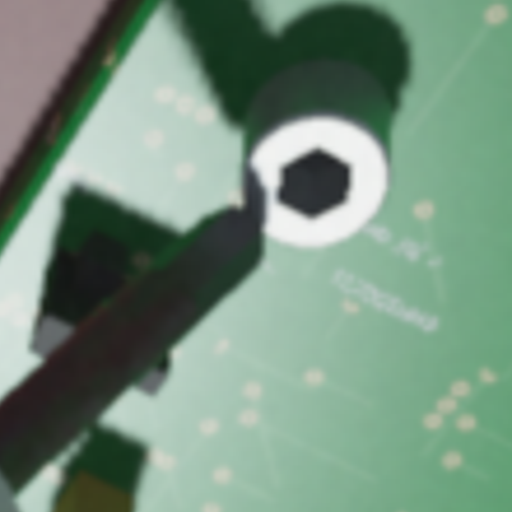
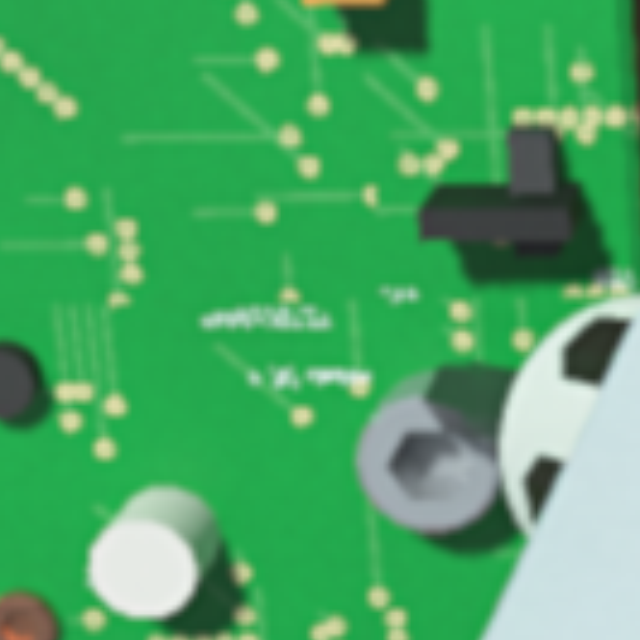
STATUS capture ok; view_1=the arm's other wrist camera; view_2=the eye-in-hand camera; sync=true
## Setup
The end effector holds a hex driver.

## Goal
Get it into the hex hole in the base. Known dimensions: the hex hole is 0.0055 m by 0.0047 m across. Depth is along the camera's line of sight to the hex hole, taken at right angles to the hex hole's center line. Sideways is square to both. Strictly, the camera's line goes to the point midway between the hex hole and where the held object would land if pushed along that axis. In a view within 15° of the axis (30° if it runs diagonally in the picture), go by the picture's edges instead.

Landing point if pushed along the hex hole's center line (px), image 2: [462, 392]
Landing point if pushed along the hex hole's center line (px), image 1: [236, 228]

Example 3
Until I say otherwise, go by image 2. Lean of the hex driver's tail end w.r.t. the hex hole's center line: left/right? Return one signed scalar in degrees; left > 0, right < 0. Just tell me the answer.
-15
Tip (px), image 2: [459, 396]
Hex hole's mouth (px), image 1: [314, 184]
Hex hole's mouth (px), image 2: [428, 466]

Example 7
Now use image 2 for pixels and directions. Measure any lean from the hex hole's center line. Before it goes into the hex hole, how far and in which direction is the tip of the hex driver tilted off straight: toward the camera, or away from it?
20° away from the camera
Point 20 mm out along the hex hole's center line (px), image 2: [379, 558]
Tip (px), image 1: [235, 237]
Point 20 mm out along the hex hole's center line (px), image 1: [304, 361]

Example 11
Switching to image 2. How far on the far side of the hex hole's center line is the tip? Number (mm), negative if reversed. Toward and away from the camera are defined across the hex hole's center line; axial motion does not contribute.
-5.5

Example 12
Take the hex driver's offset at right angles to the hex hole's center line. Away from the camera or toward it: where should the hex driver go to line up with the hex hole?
Away from it
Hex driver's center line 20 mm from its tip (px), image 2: [549, 420]

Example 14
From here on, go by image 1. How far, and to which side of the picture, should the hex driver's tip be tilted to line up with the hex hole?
25° to the left

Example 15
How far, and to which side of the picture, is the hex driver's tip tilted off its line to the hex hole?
25° to the right
